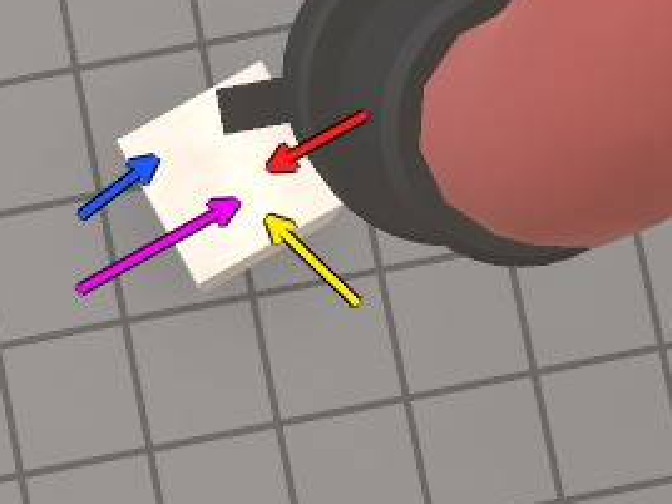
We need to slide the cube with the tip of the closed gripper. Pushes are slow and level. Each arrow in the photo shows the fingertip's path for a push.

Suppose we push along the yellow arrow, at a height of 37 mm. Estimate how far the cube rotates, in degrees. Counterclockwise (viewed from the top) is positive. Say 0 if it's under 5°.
0
